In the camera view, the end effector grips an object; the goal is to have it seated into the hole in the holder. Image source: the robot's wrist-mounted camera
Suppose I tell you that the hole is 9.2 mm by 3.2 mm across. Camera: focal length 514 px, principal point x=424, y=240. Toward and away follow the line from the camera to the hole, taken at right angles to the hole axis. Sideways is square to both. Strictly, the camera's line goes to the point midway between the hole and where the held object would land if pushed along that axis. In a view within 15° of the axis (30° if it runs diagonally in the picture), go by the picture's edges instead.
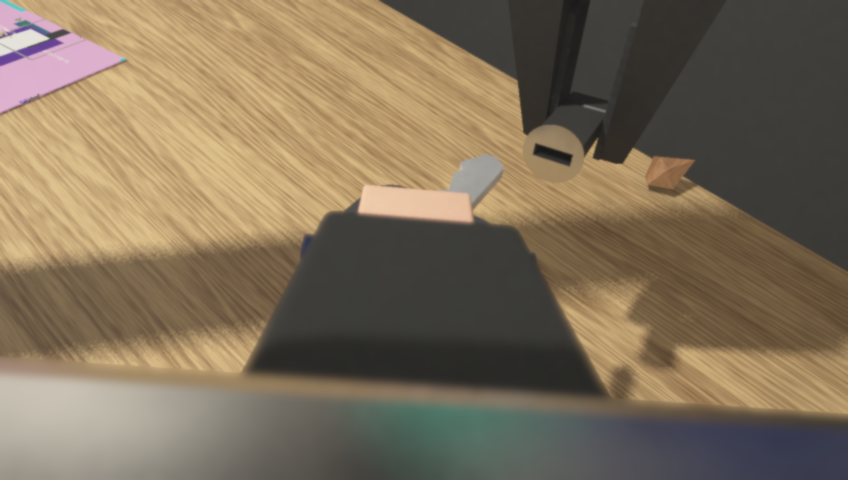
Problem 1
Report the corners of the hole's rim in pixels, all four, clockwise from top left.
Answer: x=535, y=142, x=573, y=154, x=569, y=166, x=532, y=154
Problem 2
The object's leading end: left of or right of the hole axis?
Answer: left
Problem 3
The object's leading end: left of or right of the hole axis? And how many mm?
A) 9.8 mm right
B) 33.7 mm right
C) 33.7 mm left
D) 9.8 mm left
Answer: D
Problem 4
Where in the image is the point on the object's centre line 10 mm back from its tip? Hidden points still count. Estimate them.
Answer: x=471, y=180
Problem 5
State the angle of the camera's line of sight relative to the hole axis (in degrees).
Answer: 30 degrees
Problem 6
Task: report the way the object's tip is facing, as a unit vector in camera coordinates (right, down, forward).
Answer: [0.50, -0.53, 0.69]
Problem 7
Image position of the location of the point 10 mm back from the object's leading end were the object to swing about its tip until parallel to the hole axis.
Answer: x=471, y=180
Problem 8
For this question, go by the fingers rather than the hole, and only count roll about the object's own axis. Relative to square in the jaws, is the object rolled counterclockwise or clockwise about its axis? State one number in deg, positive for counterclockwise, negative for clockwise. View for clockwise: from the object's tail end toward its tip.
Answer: 0
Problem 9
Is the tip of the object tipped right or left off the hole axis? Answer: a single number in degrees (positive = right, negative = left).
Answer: 0
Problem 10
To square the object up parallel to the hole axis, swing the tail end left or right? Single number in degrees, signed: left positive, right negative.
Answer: 0
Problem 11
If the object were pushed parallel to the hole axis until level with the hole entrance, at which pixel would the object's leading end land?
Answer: x=508, y=141
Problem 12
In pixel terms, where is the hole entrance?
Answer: x=552, y=154
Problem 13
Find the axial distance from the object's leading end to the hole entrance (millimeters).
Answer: 10.7 mm
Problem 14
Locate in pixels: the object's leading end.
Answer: x=490, y=160
